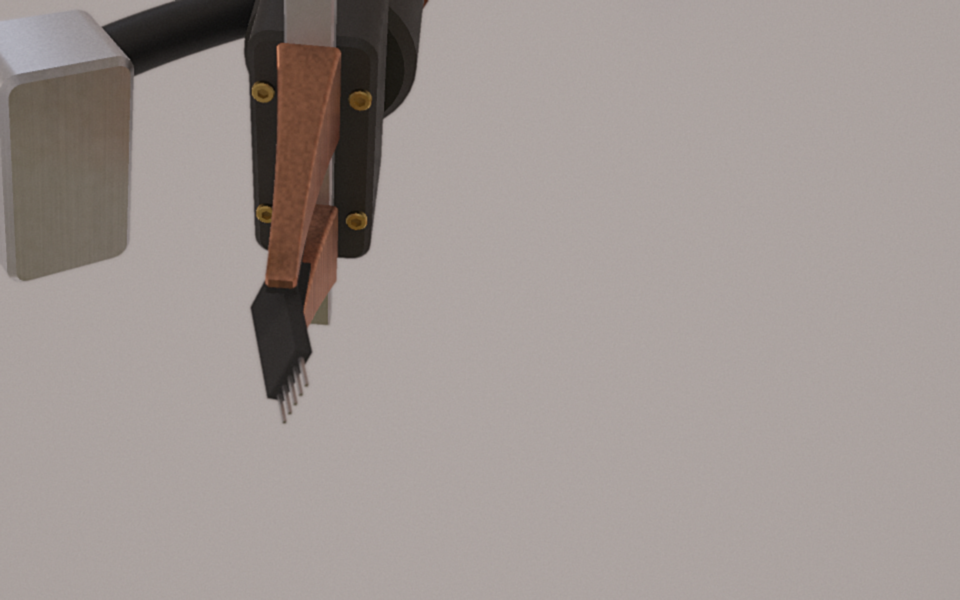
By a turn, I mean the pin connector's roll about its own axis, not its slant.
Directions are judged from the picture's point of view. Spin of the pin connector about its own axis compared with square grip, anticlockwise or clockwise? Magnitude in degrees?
clockwise, 24°

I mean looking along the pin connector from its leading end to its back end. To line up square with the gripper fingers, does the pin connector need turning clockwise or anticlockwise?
anticlockwise

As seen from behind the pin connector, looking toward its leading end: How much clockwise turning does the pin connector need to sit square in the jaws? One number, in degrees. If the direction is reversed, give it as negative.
24
